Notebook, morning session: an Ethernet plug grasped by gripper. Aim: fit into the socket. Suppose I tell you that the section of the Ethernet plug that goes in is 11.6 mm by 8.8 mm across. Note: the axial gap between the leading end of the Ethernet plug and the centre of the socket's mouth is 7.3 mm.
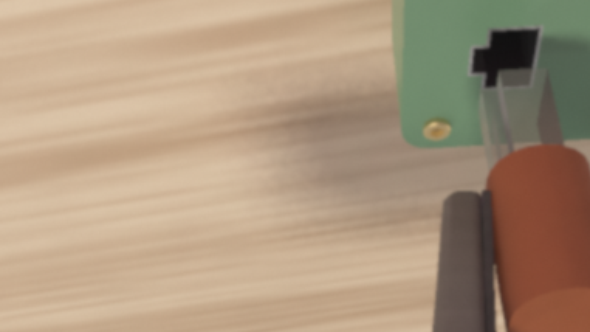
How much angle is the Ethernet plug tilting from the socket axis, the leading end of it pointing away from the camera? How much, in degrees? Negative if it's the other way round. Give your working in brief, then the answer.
If it were straight, the Ethernet plug would be seen about 50° from end-on
It's seen about 50° from end-on
Its back end leans 50 - 50 = 0°
So: 0

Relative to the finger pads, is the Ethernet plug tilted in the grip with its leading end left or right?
Left

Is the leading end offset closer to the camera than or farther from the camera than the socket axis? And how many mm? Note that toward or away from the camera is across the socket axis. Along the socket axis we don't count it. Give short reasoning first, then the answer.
Leading end at [518, 96], socket at [511, 59]
Gap along the axis ≈ 7.3 mm
Pushed straight in, it lands at [511, 58]
Its miss has a component of 0.6 px closer to the camera
Scale that way ≈ 4.7 px/mm
Offset = 0.6 / 4.7 = 0.1 mm
So: Closer, 0.1 mm

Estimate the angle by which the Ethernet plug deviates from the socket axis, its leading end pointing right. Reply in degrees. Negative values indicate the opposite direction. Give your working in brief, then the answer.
Leading end at [518, 96]
30 mm back along its center line: [554, 279]
If it were straight, that would be at [553, 279]
The difference has a component of 1.4 px right
At about 8.15 px/mm, that's 1.4 / 8.15 = 0.2 mm
Its back end leans asin(0.2 / 30) = 0° that way
So: 0

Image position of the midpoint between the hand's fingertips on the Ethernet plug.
[547, 202]

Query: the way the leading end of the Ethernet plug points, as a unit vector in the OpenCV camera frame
[-0.08, -0.83, 0.55]

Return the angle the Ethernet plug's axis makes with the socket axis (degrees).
0°
